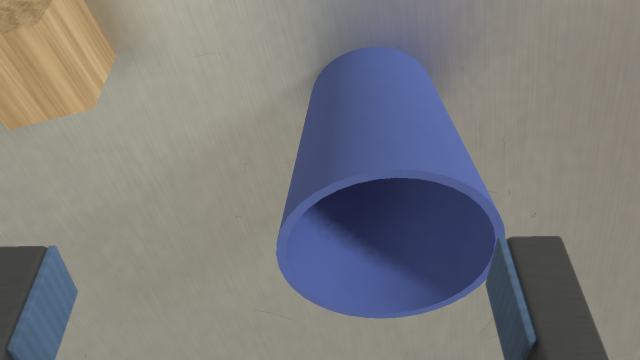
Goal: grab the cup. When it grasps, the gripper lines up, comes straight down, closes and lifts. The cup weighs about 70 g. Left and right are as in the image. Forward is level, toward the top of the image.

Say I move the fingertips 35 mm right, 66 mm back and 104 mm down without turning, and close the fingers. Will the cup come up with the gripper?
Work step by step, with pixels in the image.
Open fingertips: (273, 169) and (492, 164)
Their height above the table: 49 mm
Way in: clear.
The fingers overlap it by 44 mm from their tips.
Width at the pads: 77 mm
Once gripped, the pads press on it head-on.
Weight: about 70 g
Center of mass: (379, 162), 2 mm horizontally from the middle of where it's gripped
The pads can hold that.
Answer: Yes.

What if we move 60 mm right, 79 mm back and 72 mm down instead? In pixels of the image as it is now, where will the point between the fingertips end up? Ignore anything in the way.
(451, 245)

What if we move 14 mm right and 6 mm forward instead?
(346, 246)

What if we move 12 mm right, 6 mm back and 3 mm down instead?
(335, 271)

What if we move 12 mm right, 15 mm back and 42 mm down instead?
(330, 177)

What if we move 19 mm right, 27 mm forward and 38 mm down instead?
(365, 58)

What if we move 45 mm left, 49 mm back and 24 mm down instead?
(136, 308)

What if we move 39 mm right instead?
(464, 263)

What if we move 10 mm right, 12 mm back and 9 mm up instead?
(327, 331)
